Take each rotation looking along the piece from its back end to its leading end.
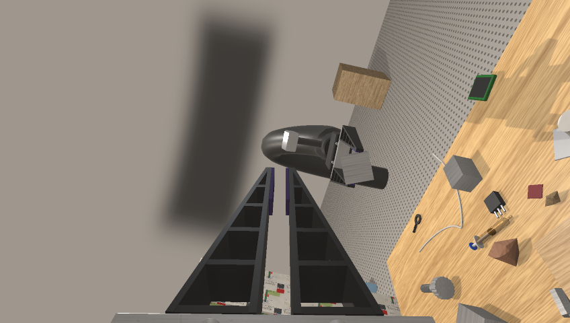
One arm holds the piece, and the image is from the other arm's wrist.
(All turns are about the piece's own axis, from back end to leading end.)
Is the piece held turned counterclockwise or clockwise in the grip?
clockwise
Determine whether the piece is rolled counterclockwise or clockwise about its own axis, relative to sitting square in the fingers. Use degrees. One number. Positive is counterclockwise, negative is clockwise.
-24
